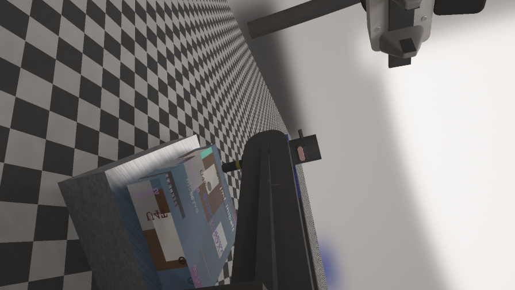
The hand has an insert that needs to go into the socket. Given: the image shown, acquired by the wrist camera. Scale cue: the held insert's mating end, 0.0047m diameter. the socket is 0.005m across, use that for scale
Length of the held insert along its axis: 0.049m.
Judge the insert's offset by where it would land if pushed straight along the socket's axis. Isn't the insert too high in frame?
Yes

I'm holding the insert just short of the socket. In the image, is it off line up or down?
up

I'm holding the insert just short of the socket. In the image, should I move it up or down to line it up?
down

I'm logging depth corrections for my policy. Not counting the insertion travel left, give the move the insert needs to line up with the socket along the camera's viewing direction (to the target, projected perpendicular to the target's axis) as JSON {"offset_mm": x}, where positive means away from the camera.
{"offset_mm": -3.8}
